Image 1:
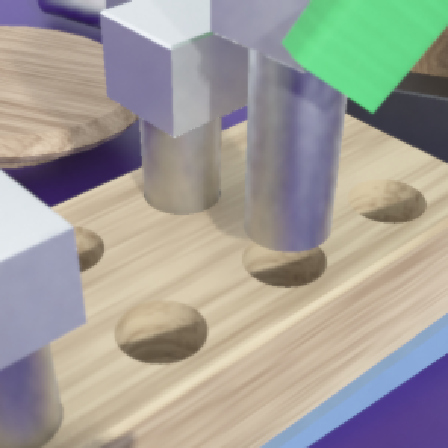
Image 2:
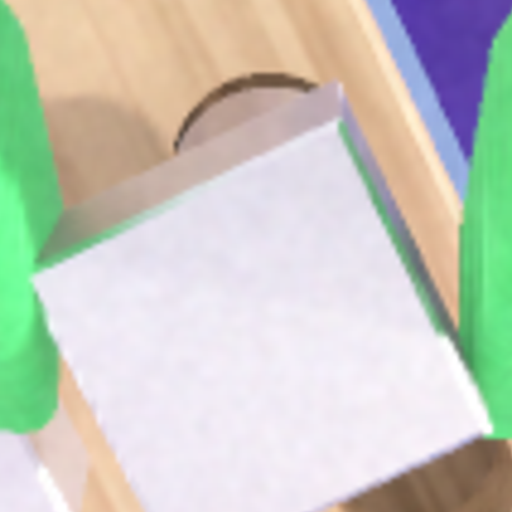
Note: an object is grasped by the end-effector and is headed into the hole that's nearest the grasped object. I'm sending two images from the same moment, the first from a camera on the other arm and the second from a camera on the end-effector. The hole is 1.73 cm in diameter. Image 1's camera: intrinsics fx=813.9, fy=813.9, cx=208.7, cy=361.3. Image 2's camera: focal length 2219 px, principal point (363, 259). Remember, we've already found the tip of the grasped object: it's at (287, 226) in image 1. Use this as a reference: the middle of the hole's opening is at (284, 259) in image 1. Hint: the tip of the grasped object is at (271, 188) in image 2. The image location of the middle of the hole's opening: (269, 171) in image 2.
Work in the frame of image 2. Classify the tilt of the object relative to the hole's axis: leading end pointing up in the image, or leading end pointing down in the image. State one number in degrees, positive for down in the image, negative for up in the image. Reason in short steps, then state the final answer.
Leading end at (271, 188)
50 mm back along its center line: (260, 333)
If it were straight, that would be at (289, 334)
The difference has a component of 0.3 px up in the image
At about 15.82 px/mm, that's 0.3 / 15.82 = 0.0 mm
Its rear end leans asin(0.0 / 50) = 0° that way
=> 0
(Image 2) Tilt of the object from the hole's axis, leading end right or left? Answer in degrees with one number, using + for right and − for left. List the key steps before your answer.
Leading end at (271, 188)
50 mm back along its center line: (260, 333)
If it were straight, that would be at (289, 334)
The difference has a component of 29.0 px left
At about 16.15 px/mm, that's 29.0 / 16.15 = 1.8 mm
Its rear end leans asin(1.8 / 50) = 2° that way, so its leading end points right
=> 2
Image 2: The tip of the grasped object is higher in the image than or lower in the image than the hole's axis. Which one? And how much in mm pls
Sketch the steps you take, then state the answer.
Leading end at (271, 188), hole at (269, 171)
Gap along the axis ≈ 8.1 mm
Pushed straight in, it lands at (269, 171)
Its miss has a component of 0.0 px down in the image
Scale that way ≈ 11.37 px/mm
Offset = 0.0 / 11.37 = 0.0 mm
=> 0.0 mm
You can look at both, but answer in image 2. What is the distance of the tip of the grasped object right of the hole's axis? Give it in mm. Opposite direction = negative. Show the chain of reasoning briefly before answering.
Leading end at (271, 188), hole at (269, 171)
Gap along the axis ≈ 8.1 mm
Pushed straight in, it lands at (269, 171)
Its miss has a component of 0.1 px right
Scale that way ≈ 11.43 px/mm
Offset = 0.1 / 11.43 = 0.0 mm
=> 0.0
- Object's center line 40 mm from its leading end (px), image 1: (302, 17)
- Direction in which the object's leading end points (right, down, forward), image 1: [0.00, 0.73, 0.68]
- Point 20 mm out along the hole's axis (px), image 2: (274, 215)
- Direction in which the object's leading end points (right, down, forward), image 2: [-0.03, -0.21, 0.98]
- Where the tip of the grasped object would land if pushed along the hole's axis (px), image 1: (284, 259)
